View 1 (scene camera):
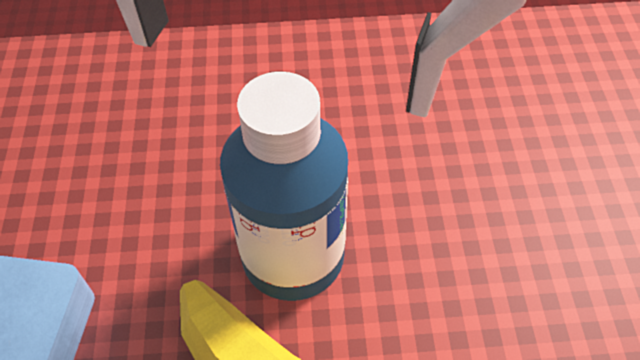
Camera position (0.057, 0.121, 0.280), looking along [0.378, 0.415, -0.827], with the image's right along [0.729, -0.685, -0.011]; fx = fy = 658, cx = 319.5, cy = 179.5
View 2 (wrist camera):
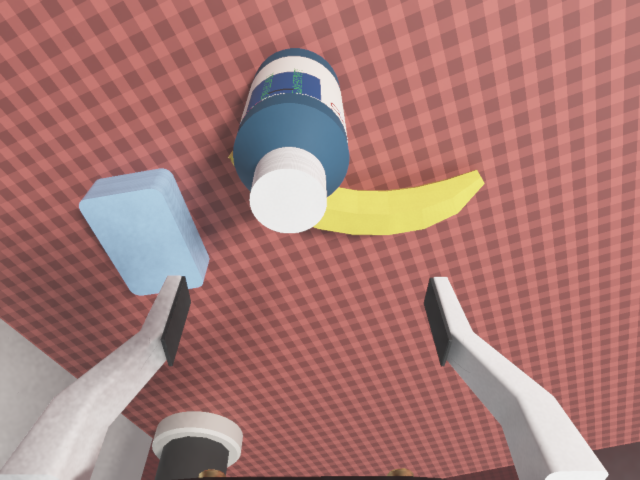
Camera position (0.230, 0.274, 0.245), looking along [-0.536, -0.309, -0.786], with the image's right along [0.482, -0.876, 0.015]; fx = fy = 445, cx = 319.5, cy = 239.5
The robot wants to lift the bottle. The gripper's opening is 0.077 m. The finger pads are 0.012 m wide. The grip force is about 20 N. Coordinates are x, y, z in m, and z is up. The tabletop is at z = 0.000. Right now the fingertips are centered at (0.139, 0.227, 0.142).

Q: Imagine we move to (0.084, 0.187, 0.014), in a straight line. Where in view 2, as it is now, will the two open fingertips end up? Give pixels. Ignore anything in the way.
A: (264, 224) and (383, 225)

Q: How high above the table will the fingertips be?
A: 0.014 m

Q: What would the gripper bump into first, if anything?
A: The banana
